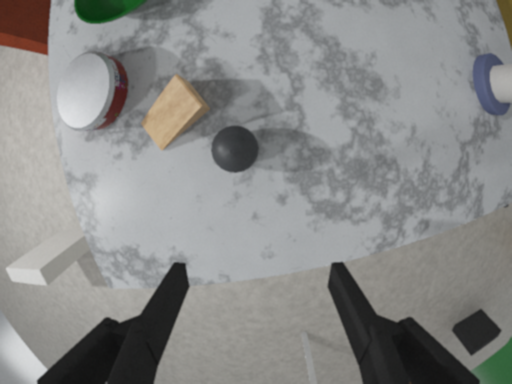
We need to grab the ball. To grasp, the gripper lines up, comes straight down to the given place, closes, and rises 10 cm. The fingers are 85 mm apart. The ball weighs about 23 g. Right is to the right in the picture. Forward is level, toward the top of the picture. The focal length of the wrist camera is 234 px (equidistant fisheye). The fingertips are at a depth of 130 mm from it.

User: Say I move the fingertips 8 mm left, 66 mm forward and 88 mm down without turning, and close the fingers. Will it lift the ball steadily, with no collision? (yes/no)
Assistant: yes
